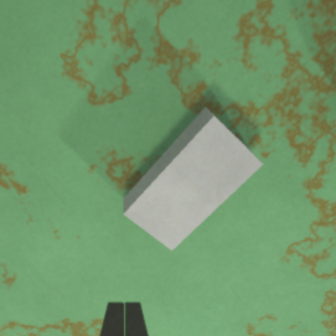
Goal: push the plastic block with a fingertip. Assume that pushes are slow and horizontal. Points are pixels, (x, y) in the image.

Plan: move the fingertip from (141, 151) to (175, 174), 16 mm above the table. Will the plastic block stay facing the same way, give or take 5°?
Yes
